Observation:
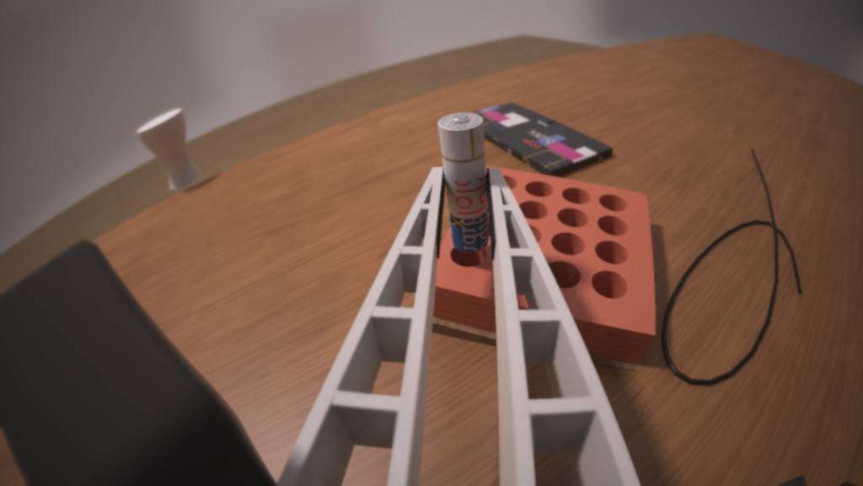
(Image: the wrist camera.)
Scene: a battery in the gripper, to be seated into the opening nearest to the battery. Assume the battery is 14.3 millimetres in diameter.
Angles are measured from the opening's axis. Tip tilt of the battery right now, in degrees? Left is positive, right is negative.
-3°
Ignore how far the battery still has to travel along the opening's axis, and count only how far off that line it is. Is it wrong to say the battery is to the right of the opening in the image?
No
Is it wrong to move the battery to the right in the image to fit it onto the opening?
Yes
